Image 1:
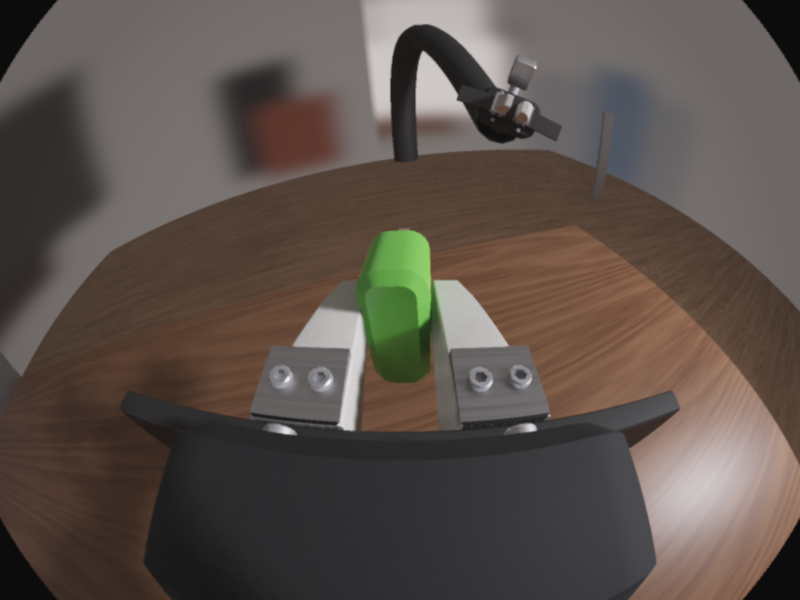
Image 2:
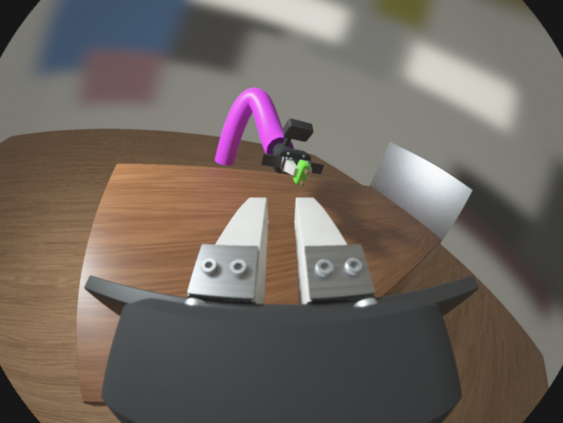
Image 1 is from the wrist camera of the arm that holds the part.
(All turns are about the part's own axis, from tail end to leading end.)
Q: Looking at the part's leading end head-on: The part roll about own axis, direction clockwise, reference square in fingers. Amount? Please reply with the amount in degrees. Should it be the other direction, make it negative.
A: 5
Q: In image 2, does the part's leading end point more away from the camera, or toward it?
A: toward
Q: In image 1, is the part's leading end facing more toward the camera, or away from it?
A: away
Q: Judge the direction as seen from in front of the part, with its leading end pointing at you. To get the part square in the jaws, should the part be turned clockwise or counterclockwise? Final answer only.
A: counterclockwise
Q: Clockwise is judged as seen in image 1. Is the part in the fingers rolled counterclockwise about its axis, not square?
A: yes
